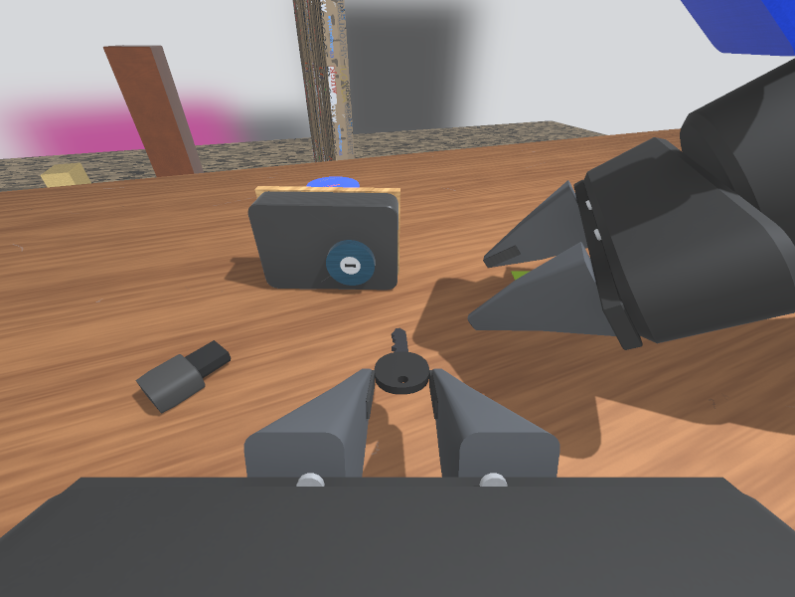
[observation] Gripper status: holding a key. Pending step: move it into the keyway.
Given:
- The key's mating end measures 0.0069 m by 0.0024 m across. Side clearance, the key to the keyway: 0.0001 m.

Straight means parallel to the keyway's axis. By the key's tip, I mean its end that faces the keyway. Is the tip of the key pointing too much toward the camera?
No

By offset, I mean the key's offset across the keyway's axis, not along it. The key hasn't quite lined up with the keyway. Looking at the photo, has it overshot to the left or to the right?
It has overshot to the right.

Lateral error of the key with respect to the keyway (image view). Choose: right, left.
Right

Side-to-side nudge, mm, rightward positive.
-29.7 mm

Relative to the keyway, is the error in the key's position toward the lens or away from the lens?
Toward the lens

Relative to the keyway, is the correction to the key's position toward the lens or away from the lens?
Away from the lens

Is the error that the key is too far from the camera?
No

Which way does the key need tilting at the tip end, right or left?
Right

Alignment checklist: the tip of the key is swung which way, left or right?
left

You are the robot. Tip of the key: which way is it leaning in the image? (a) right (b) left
b
